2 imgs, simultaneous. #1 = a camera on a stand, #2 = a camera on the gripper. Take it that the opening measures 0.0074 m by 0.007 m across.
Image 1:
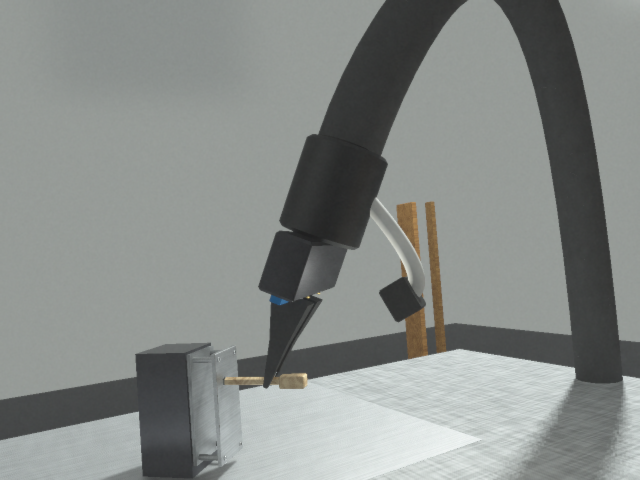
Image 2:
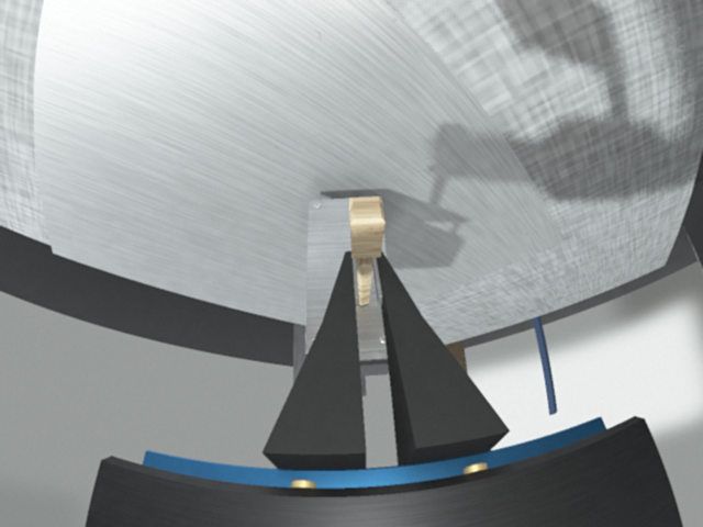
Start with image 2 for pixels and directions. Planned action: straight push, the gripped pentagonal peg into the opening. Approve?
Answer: Yes. It's lined up and straight, so guide it straight in.

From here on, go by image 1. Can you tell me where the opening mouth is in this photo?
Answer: x=224, y=381

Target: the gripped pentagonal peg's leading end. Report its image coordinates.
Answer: x=226, y=381

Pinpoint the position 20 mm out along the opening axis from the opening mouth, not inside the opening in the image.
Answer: x=245, y=380

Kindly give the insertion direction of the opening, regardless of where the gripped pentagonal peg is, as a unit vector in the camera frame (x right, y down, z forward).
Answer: [-0.96, 0.08, 0.26]

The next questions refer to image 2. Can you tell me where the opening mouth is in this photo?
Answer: x=362, y=300

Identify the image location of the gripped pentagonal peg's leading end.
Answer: x=363, y=299

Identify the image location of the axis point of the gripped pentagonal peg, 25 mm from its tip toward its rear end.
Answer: x=363, y=278

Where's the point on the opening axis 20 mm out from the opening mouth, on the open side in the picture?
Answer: x=363, y=284

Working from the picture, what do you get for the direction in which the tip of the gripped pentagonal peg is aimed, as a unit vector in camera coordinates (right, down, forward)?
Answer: [0.02, 0.46, 0.89]

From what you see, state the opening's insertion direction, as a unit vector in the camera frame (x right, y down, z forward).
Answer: [0.02, 0.46, 0.89]

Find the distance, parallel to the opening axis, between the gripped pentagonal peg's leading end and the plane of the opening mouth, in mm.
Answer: 1.5 mm

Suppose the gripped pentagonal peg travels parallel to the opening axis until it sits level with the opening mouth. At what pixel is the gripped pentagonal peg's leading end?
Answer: x=363, y=300

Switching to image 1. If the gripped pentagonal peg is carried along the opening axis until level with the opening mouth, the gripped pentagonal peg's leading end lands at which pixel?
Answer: x=224, y=381

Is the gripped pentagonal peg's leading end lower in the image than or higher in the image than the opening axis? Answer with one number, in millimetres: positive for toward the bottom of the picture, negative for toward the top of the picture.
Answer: +0.2
